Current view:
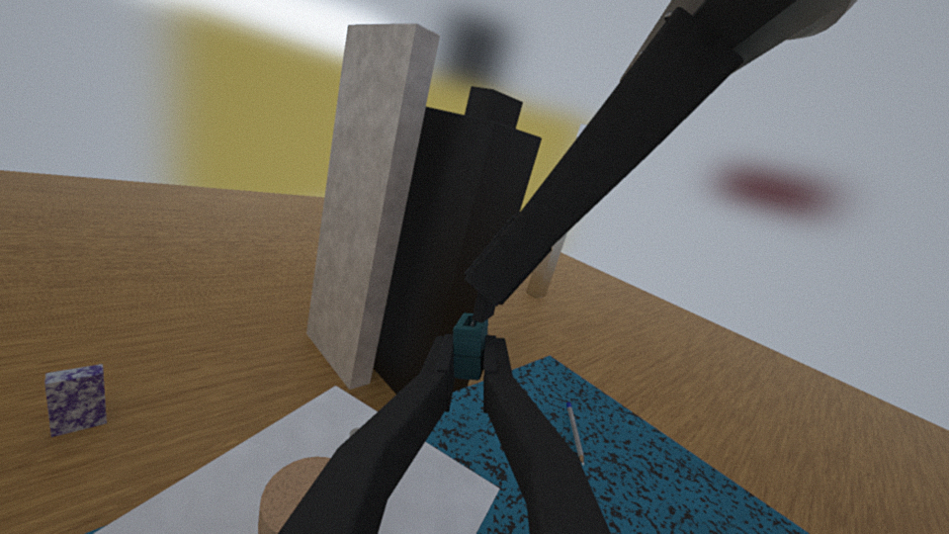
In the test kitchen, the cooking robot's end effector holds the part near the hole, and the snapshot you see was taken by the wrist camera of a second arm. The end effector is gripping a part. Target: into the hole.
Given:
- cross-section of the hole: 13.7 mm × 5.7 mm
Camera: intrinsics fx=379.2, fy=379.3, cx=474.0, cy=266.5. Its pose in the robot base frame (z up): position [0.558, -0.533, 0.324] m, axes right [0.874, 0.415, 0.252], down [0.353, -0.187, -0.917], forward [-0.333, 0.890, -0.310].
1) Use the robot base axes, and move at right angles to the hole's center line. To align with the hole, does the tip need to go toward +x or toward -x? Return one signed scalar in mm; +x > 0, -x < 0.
-6.4

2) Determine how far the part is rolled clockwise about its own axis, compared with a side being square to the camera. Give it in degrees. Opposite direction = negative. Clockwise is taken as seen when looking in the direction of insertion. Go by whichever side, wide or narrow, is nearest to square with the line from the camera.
+19.4

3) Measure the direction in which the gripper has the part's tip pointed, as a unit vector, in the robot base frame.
[0.07, -0.04, -1.00]

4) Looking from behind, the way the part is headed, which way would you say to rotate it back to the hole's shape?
Counterclockwise.

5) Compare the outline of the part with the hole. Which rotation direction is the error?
Clockwise

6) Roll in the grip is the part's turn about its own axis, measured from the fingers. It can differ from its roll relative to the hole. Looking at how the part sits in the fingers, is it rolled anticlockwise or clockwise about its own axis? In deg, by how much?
14.3 degrees clockwise

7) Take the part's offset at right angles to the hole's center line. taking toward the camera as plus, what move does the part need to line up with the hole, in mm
-5.2 mm

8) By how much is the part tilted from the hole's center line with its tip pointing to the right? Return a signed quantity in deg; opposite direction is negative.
-10.9

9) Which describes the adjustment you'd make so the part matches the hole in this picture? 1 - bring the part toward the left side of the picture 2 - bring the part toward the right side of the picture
1

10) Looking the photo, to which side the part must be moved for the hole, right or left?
Left

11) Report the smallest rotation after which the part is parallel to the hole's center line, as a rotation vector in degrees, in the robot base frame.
[2, -11, 1]

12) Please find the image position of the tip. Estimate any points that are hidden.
(483, 317)

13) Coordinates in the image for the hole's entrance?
(471, 320)

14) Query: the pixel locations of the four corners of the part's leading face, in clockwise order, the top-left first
(471, 319), (483, 311), (493, 315), (482, 323)

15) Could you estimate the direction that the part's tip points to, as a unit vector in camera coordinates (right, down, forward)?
[-0.20, 0.95, 0.25]

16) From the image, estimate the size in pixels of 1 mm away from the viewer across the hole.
0.8

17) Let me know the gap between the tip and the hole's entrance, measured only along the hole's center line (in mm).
3.6

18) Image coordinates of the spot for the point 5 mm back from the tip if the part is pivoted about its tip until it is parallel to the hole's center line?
(483, 306)

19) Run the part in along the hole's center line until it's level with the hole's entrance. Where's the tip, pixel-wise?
(482, 325)
